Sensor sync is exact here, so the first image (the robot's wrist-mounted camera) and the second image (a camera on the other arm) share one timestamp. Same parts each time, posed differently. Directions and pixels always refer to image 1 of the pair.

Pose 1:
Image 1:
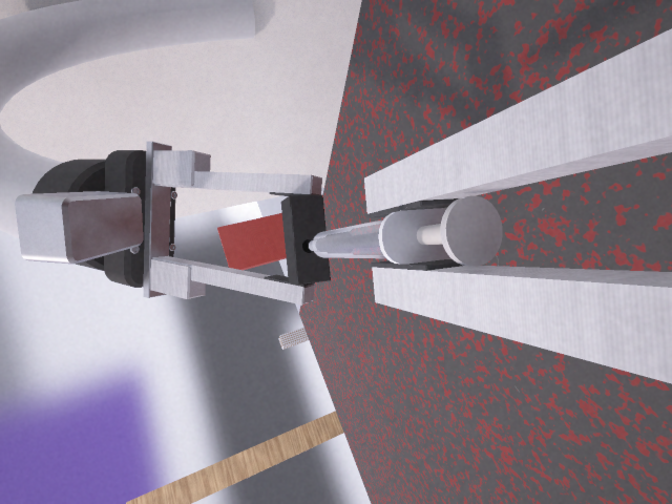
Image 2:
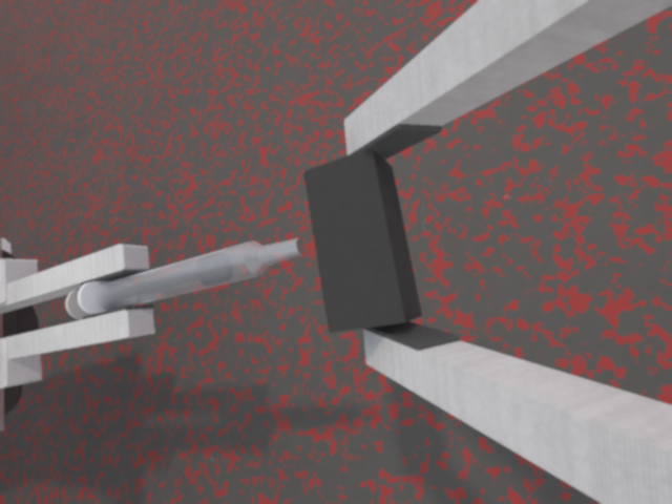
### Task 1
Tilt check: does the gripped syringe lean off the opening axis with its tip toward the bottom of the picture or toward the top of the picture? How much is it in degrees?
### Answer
0.0°

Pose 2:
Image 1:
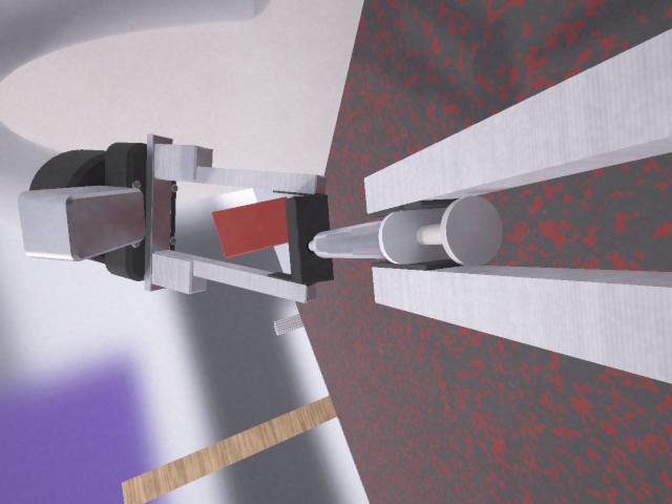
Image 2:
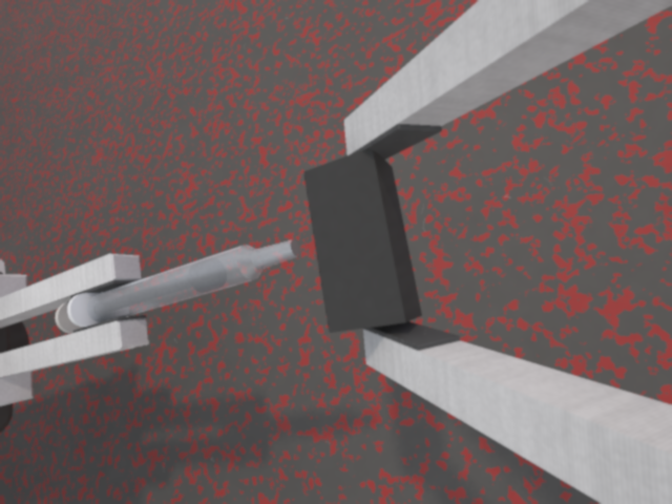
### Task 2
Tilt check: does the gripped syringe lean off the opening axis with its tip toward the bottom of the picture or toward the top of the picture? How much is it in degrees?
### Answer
2.3° down

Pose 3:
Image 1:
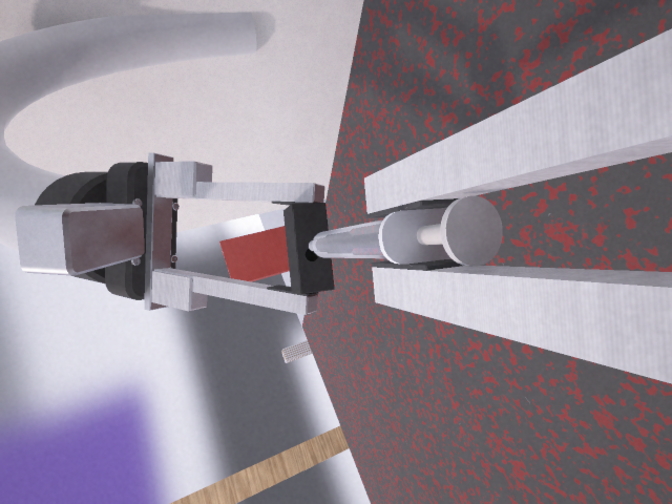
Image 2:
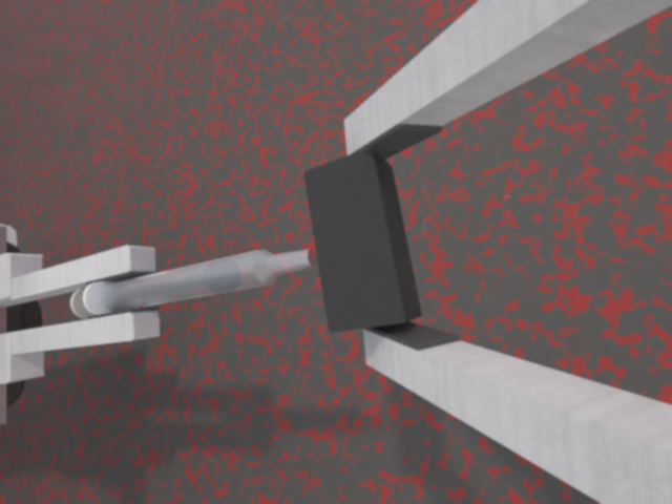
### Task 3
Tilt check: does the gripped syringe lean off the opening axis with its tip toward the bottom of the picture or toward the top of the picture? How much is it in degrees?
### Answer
2.1° up

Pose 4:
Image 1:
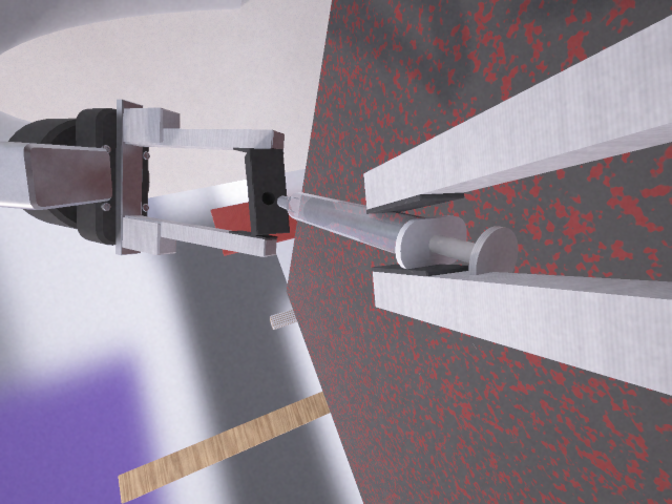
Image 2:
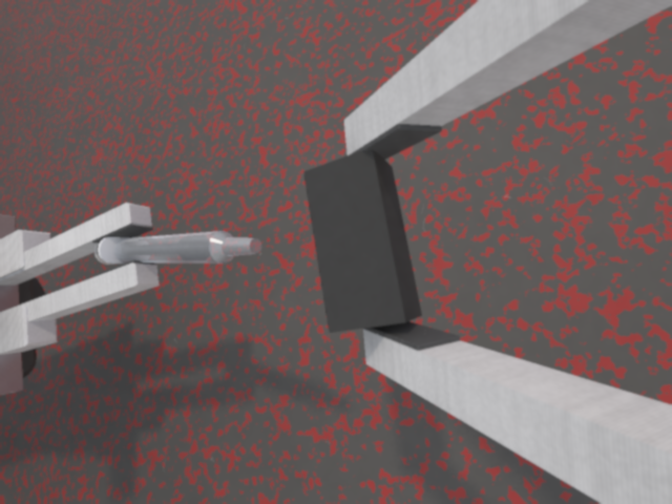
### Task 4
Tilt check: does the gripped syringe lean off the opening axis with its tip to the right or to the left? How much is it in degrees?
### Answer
11.4° left

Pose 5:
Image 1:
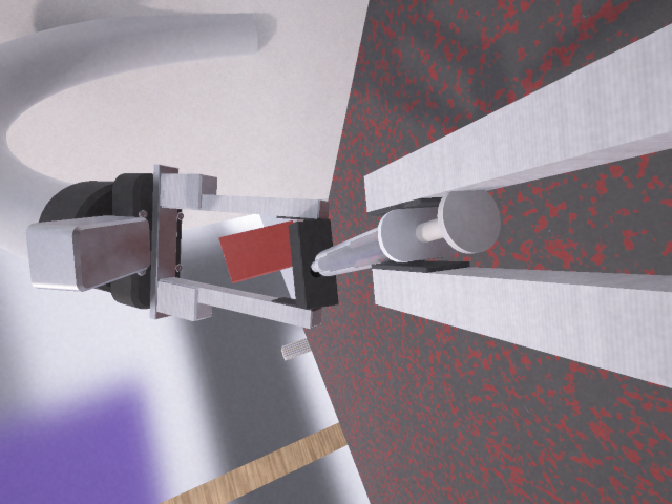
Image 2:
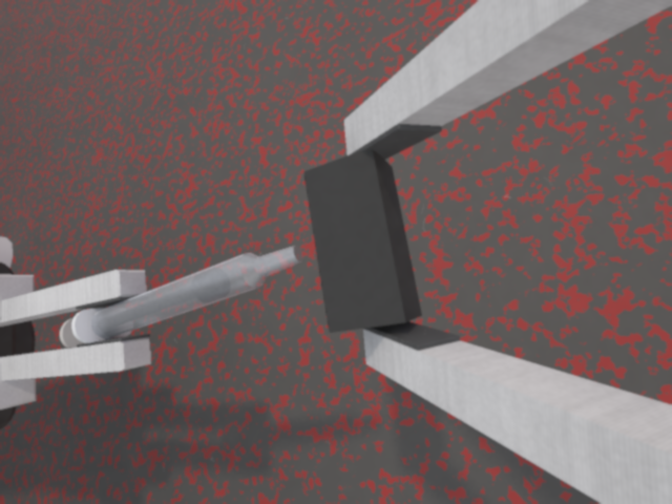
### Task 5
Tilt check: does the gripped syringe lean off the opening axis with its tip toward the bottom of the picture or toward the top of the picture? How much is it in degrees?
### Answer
5.1° down

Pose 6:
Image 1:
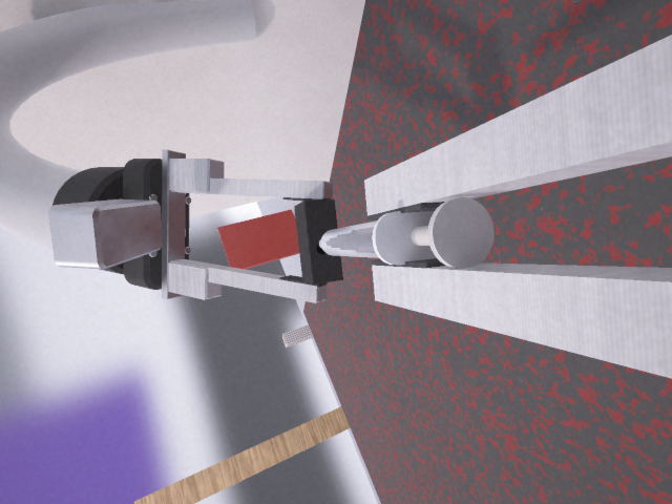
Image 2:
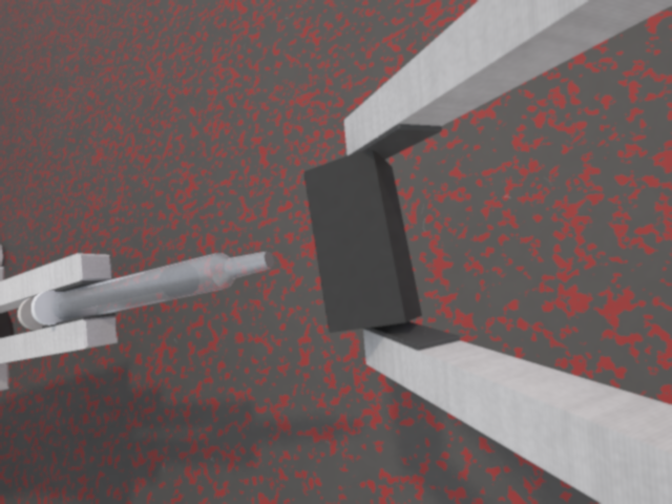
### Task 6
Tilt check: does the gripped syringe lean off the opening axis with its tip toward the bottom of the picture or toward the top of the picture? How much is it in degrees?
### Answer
0.5° up
